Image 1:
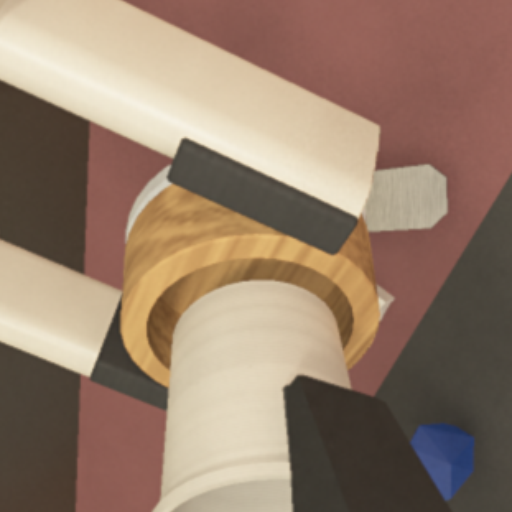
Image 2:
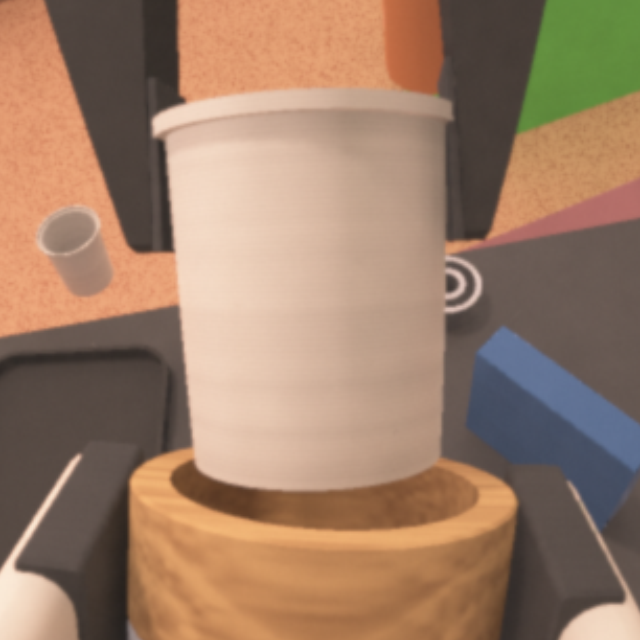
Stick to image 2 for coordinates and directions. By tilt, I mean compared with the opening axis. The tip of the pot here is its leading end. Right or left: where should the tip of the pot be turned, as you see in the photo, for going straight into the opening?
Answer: left
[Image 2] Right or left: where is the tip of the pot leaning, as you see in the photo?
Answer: right
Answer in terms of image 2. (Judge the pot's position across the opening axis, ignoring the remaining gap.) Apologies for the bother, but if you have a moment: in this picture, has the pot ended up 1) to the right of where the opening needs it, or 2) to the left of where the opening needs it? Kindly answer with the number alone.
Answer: 2
